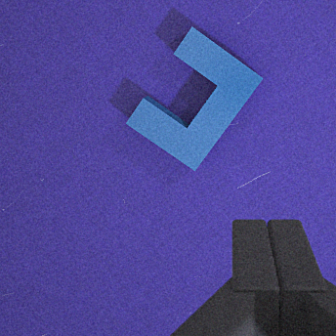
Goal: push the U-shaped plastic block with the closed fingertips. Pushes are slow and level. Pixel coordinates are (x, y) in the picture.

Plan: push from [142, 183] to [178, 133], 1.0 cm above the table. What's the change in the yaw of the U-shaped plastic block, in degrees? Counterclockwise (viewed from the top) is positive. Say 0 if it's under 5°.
0

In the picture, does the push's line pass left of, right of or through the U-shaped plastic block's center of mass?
Through it

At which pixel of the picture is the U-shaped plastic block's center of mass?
[199, 103]

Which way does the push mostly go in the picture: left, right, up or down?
up
